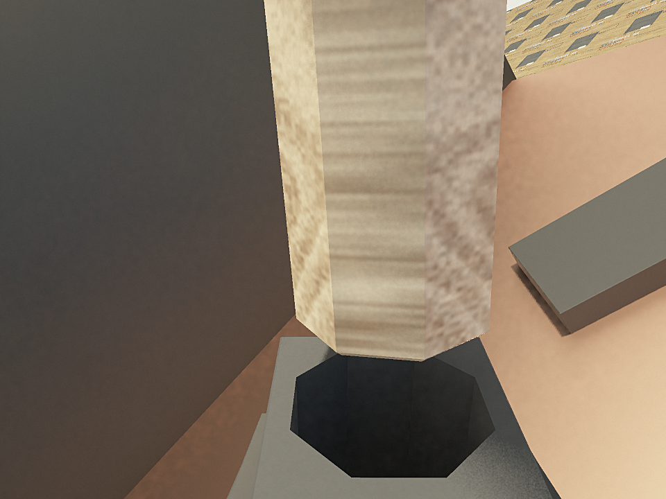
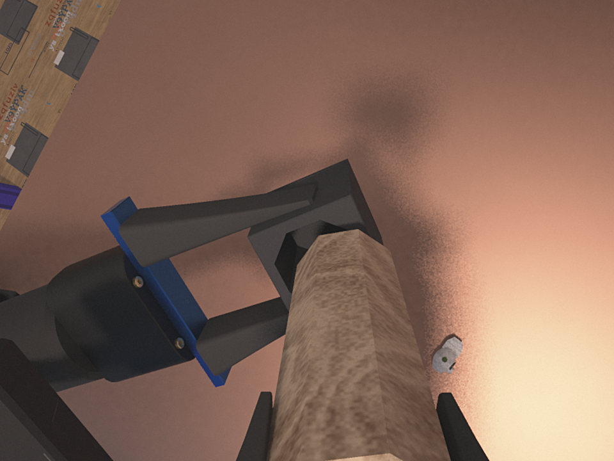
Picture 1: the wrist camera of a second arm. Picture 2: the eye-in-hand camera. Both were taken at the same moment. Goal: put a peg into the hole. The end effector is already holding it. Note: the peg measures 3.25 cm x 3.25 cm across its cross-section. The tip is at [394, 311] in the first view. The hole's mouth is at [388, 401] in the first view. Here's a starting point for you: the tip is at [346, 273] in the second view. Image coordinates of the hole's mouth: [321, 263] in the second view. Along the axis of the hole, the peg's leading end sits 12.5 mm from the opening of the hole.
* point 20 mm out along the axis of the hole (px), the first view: [393, 300]
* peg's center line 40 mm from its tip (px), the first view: [388, 79]
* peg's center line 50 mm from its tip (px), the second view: [351, 358]
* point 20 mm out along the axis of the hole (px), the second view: [320, 290]
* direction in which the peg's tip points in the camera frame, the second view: [0.04, -0.35, 0.94]
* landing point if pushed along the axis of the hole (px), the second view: [345, 257]
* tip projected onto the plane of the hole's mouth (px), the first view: [391, 369]
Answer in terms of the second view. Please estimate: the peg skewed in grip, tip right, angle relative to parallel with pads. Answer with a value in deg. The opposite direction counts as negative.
2
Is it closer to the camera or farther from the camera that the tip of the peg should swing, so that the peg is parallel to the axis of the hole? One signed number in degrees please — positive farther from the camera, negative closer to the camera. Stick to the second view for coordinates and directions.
-4
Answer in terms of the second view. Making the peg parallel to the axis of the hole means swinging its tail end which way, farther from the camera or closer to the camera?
farther
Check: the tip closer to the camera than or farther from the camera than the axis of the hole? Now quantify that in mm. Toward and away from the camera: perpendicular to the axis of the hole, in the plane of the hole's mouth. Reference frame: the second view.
closer, 2.6 mm
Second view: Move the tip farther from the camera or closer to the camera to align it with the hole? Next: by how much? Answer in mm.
farther, 2.6 mm
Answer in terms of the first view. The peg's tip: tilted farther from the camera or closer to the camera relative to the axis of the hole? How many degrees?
closer, 1 degree
